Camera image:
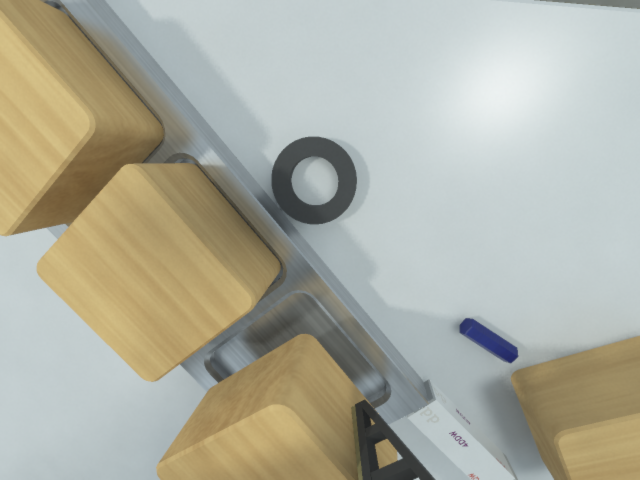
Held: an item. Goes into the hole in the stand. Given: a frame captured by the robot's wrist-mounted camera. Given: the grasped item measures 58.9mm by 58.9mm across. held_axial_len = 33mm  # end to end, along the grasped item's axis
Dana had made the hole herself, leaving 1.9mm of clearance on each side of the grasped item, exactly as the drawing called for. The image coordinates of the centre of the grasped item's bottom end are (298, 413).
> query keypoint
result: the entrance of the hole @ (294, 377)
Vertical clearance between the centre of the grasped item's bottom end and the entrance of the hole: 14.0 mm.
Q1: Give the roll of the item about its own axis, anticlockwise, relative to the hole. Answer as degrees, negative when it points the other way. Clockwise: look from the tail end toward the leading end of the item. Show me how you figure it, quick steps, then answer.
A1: Across its leading end, its midline runs from (253, 363) to (340, 460)
Matched to the hole, that would run from (252, 364) to (341, 459)
So it's rolled about 2° clockwise
Answer: -2
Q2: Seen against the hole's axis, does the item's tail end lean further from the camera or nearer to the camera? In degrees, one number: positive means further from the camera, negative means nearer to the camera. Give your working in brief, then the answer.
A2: Leading end at (298, 413)
20 mm back along its center line: (284, 462)
If it were straight, that would be at (286, 461)
The difference has a component of 2.1 px further from the camera
At about 2.14 px/mm, that's 2.1 / 2.14 = 1.0 mm
Its tail end leans asin(1.0 / 20) = 3° that way, so its leading end points nearer to the camera
Answer: +3
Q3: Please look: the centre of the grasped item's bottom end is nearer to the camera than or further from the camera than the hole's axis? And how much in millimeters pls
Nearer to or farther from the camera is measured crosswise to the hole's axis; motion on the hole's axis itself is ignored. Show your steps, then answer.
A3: Leading end at (298, 413), hole at (294, 377)
Gap along the axis ≈ 14.0 mm
Pushed straight in, it lands at (304, 387)
Its miss has a component of 7.1 px further from the camera
Scale that way ≈ 1.79 px/mm
Offset = 7.1 / 1.79 = 4.0 mm
Answer: 4.0 mm further
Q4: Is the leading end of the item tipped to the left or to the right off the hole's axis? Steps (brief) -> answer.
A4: Leading end at (298, 413)
20 mm back along its center line: (284, 462)
If it were straight, that would be at (286, 461)
The difference has a component of 2.1 px to the left
At about 2.9 px/mm, that's 2.1 / 2.9 = 0.7 mm
Its tail end leans asin(0.7 / 20) = 2° that way, so its leading end points to the right
Answer: Right
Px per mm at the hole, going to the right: 2.2
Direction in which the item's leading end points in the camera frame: [0.17, -0.30, 0.94]
